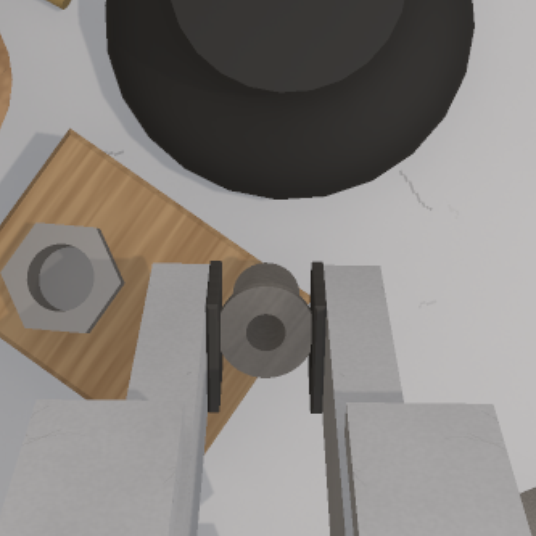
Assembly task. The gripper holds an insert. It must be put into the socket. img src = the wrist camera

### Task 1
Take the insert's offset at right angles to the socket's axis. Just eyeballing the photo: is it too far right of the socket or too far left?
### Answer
It's too far right.
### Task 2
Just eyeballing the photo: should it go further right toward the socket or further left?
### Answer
It should go further left.
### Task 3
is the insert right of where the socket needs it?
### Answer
yes
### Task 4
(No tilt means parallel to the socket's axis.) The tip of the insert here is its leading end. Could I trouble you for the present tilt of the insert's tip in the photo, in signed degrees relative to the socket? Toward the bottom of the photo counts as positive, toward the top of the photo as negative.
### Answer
-21°
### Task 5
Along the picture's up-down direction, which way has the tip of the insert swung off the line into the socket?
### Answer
Upward
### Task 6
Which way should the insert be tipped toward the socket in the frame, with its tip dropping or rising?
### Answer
dropping
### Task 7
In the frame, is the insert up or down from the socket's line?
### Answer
It's down from the line in the frame.
